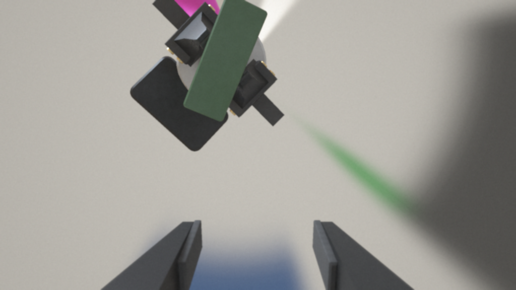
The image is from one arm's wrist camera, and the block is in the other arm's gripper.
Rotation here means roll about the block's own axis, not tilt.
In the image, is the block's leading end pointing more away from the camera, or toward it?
Toward

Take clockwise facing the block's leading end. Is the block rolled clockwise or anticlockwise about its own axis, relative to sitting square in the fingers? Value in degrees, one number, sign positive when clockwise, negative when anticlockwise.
-22

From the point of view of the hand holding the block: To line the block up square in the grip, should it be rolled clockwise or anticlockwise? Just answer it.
Anticlockwise
